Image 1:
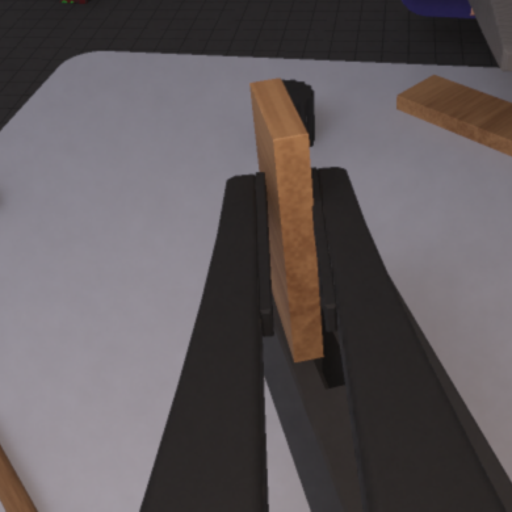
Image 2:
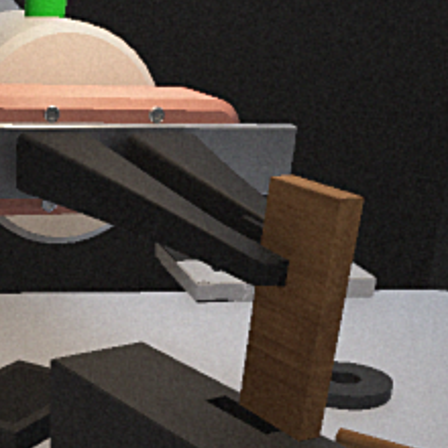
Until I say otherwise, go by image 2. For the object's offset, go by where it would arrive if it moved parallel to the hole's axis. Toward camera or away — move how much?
3 mm away from the camera.
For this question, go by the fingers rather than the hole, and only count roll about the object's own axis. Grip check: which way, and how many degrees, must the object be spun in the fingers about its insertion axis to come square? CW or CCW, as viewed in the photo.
CW 10°
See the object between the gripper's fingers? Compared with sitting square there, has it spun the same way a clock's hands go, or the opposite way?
It has spun the opposite way to a clock's hands, by 10°.
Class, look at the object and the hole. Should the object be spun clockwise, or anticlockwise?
anticlockwise
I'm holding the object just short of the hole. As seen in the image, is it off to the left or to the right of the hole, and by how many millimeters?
To the right, 8 mm
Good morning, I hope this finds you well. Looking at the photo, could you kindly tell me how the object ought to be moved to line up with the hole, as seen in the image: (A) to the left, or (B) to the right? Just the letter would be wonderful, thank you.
A
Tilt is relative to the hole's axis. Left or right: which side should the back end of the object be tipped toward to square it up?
Left
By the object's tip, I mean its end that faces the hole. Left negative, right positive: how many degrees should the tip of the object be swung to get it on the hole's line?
2°
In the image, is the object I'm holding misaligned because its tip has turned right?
No
